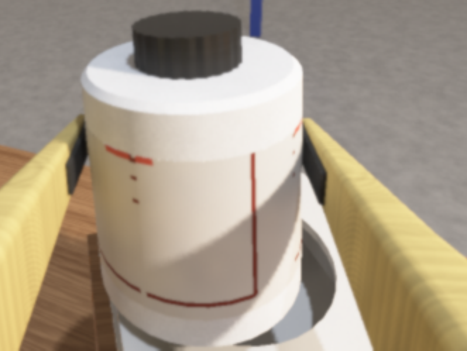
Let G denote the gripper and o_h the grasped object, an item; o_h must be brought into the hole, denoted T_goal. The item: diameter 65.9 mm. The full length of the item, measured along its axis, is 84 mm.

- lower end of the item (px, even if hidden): [198, 259]
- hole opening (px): [232, 252]
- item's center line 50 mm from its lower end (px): [191, 125]
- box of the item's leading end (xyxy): [108, 202, 293, 345]
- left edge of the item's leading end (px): [110, 254]
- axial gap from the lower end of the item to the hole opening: 3.1 mm
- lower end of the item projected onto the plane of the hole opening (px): [198, 267]
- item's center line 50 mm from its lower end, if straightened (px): [198, 127]
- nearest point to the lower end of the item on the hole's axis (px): [232, 244]
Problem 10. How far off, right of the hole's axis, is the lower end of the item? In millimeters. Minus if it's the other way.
-11.6
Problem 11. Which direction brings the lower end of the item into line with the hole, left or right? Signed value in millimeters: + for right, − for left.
+11.6
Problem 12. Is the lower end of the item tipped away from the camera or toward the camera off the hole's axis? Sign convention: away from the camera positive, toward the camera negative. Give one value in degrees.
-2
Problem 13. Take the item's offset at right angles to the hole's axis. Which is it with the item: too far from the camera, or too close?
Too close to the camera, 8.3 mm.
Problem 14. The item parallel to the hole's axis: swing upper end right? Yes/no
yes
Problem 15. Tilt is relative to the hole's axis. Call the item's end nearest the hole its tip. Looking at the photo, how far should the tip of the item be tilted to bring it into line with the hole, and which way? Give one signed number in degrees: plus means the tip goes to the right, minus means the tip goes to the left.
-3°
